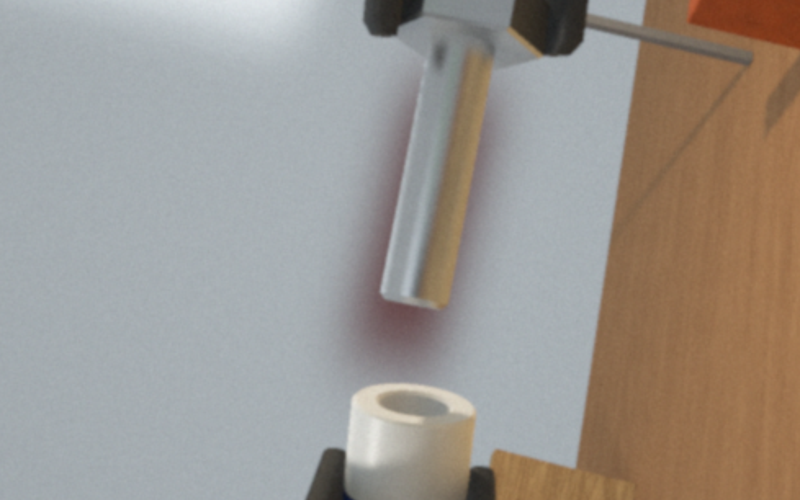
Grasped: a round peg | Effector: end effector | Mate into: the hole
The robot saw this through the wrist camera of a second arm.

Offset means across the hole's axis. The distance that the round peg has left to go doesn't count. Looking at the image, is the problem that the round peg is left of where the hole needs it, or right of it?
It's left of it.
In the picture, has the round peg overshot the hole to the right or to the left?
It has overshot to the left.
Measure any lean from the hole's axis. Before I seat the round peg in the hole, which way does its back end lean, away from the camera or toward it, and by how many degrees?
Away from the camera, by 14 degrees.
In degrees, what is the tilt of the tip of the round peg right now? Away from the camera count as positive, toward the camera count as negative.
-14°
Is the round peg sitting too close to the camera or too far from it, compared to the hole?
Too far
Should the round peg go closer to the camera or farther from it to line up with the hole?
Closer
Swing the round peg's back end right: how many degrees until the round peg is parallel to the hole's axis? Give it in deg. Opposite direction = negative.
-5
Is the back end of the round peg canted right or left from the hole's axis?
right
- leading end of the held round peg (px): (413,304)
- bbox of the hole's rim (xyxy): [378, 391, 450, 415]
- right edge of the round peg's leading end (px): (441,309)
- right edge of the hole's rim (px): (450,406)
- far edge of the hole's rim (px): (415,391)
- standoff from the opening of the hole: 12.8 mm
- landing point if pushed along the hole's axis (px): (403,393)
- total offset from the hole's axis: 3.9 mm
